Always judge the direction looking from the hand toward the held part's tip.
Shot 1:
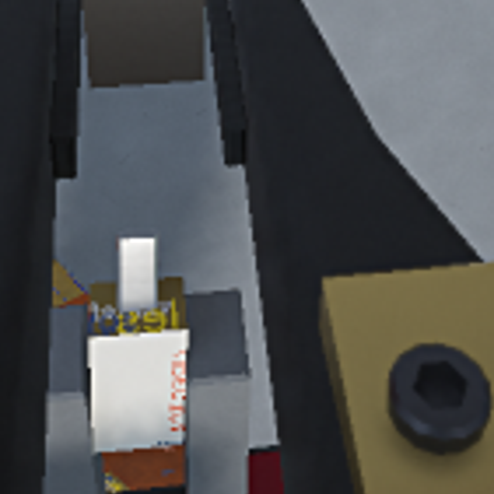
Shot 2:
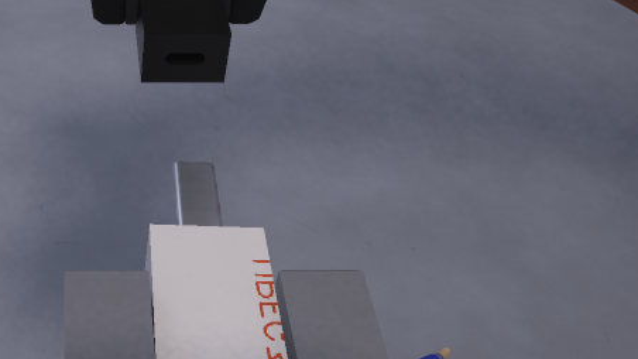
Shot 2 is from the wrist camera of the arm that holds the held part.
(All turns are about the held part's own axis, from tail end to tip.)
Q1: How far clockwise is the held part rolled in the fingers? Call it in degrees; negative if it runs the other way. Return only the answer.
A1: 0
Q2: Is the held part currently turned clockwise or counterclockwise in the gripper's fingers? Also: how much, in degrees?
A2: 0 degrees
